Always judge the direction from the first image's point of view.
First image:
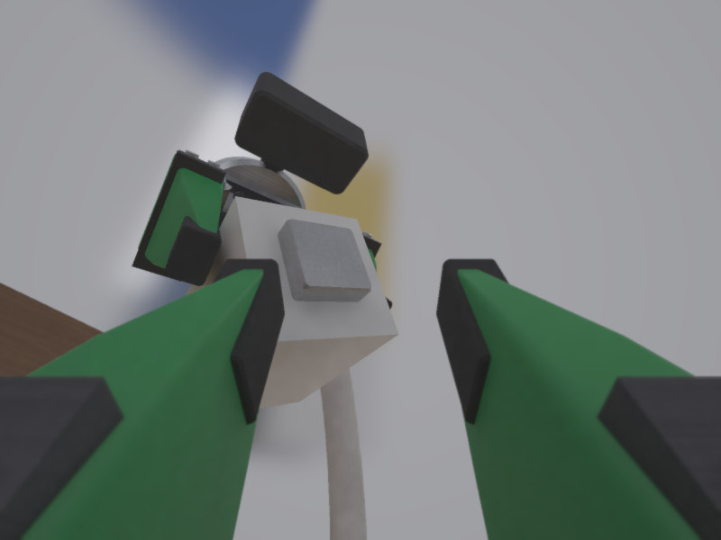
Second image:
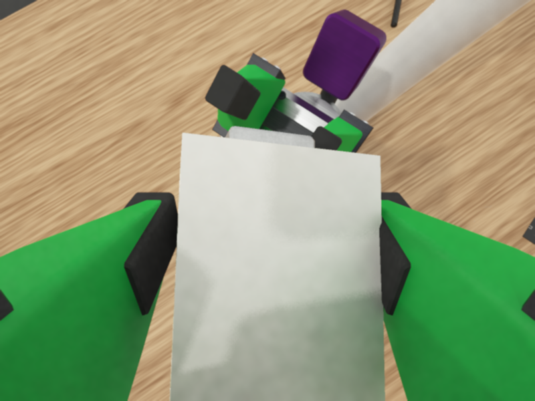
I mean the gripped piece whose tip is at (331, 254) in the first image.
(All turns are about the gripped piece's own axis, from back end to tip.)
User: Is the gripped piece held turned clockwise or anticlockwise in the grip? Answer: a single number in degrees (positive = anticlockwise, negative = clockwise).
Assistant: 18
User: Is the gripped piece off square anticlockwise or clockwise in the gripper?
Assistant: anticlockwise
